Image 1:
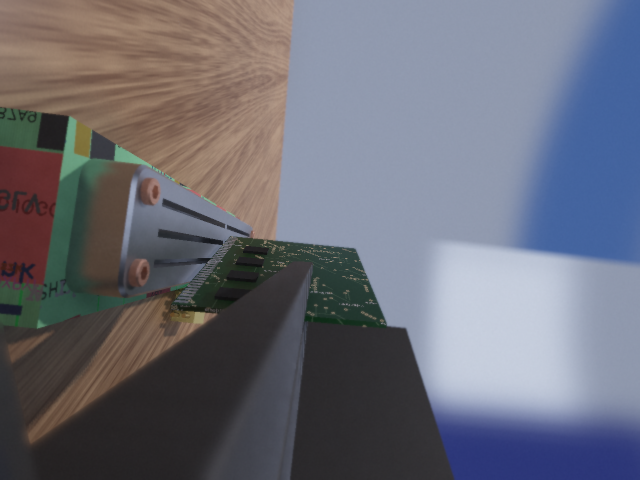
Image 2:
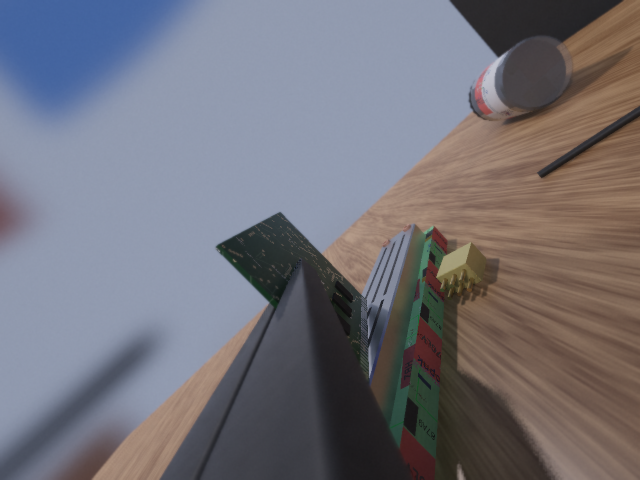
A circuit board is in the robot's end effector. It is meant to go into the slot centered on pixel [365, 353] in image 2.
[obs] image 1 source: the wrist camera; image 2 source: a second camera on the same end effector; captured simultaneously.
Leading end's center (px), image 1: (208, 263)
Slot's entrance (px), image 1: (197, 261)
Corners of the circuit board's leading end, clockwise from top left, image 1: (229, 236), (229, 240), (172, 307), (172, 301)
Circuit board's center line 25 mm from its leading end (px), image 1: (278, 269)
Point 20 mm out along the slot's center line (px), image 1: (256, 267)
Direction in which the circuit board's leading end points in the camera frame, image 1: [-0.99, -0.10, -0.05]
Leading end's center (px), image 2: (366, 336)
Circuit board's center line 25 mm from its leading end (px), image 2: (319, 288)
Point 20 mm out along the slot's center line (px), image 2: (326, 313)
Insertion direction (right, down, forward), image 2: [0.69, 0.72, 0.07]
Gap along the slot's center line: 2 mm
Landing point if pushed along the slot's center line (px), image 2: (370, 340)
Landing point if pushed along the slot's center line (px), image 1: (202, 262)

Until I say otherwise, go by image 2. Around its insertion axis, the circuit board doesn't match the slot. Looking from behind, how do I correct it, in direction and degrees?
Clockwise by 18°

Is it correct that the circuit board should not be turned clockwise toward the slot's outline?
No

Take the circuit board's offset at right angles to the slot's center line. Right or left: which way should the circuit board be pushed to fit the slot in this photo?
It should be pushed to the left.

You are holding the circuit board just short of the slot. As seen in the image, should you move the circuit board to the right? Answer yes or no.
No

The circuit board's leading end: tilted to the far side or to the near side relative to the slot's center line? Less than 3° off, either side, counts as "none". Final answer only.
none

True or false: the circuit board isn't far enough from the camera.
False

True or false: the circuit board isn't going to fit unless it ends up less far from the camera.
True

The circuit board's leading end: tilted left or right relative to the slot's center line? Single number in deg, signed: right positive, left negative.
1

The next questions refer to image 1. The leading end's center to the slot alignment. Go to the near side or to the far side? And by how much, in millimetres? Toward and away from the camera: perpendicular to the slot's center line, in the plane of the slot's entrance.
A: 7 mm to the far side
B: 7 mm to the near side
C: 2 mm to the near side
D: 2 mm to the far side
B

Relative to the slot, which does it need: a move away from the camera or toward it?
toward
